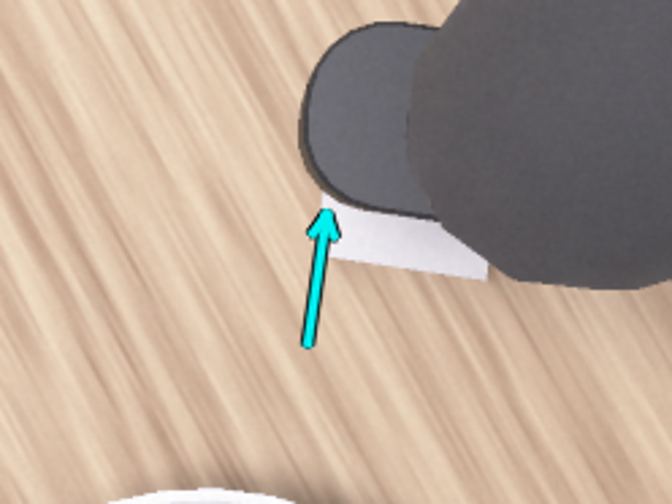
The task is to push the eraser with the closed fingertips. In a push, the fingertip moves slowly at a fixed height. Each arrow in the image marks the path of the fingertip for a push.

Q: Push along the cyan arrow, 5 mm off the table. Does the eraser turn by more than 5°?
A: Yes
